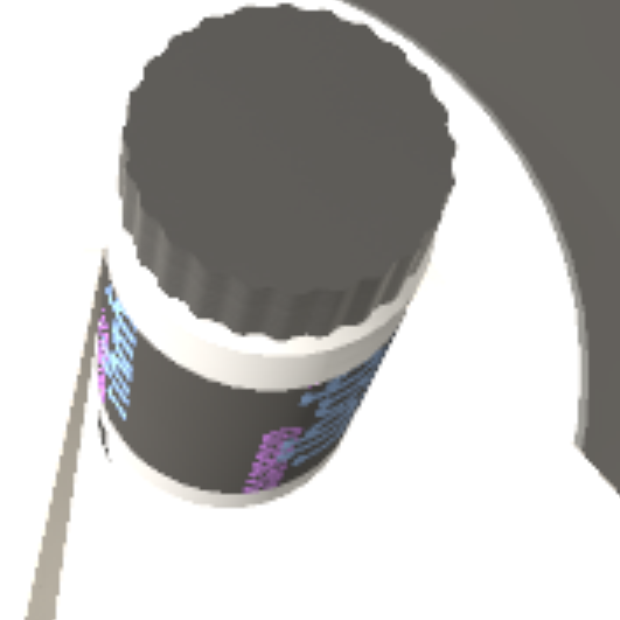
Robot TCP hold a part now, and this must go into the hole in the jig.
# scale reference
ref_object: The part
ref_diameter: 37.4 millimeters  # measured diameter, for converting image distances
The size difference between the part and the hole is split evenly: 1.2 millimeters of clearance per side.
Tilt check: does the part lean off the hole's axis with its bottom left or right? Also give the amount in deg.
left, 7 deg
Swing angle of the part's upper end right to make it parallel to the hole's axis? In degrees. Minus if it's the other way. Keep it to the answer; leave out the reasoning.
-7
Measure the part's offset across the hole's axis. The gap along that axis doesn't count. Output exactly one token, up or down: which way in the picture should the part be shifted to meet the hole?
down
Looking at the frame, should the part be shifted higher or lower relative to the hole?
Lower
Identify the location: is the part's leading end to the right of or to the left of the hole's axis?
left
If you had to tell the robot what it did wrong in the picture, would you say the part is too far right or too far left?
I'd say it's too far left.
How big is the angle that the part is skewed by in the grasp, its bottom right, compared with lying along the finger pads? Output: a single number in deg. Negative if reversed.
-7
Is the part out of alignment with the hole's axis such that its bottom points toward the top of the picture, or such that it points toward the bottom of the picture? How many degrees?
down, 6 deg
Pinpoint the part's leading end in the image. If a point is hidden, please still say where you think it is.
[223, 391]
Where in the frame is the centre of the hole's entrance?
[230, 406]
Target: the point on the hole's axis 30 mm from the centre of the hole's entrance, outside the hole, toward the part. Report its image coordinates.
[226, 349]
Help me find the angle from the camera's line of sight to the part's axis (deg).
22 deg
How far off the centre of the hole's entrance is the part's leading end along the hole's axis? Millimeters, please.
Hard to tell from nearly end-on: about 0 to 11 mm. A look from the side would settle it.
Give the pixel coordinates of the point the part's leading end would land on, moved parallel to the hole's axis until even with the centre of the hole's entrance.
[224, 399]
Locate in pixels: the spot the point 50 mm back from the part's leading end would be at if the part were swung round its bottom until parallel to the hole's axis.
[214, 279]
